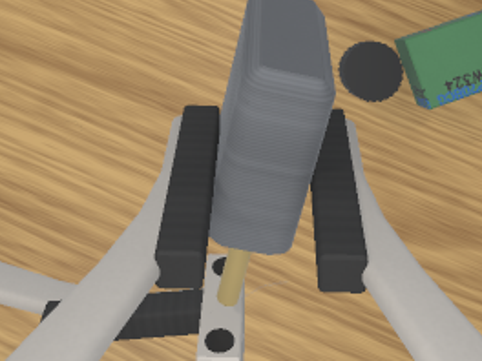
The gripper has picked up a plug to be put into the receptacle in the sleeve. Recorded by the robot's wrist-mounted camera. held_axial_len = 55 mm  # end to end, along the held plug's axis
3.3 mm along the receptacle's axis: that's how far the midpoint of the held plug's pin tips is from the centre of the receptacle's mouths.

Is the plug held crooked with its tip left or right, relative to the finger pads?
Left

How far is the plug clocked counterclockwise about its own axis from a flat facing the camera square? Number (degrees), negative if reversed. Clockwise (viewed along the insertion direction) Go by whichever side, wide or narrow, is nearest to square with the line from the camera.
8

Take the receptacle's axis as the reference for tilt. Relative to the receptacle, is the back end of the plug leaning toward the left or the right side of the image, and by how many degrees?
Toward the right side, 12 degrees

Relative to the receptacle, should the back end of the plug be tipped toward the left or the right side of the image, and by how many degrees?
Toward the left side, 12 degrees

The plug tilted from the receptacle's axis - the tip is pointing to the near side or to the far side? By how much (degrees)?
1° to the far side

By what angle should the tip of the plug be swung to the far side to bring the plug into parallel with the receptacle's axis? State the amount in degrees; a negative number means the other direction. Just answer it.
-1

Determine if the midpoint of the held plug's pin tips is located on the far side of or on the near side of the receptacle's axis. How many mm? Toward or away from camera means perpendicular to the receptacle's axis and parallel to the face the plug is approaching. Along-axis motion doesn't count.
6.7 mm to the far side

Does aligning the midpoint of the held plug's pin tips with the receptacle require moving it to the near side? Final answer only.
Yes

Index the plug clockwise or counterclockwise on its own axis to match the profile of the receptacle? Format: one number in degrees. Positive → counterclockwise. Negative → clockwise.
0

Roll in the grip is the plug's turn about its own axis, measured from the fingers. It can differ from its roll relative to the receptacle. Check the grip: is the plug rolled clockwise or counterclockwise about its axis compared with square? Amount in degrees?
0°
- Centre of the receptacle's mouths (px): (222, 301)
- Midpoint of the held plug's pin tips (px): (229, 263)
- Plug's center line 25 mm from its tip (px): (255, 164)
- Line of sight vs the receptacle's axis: 46°
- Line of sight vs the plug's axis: 48°
